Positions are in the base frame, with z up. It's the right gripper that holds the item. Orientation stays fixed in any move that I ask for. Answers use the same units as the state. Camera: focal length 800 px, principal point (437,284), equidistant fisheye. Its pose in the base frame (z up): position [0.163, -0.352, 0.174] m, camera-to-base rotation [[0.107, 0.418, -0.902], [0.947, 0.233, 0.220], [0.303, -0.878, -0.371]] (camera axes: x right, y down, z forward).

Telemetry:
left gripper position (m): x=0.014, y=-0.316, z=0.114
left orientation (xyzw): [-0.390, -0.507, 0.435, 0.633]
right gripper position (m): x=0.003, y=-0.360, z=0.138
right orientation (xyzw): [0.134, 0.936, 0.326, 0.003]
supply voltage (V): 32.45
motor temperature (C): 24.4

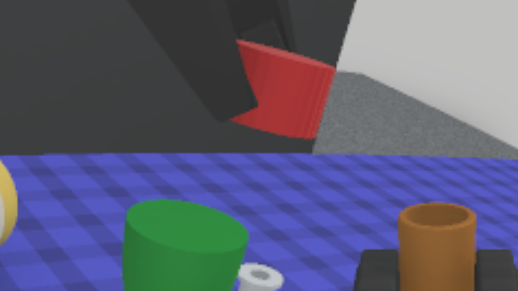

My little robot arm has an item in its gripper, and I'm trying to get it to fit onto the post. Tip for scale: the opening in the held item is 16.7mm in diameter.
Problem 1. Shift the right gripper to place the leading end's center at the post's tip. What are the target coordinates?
x=0.010, y=-0.322, z=0.130
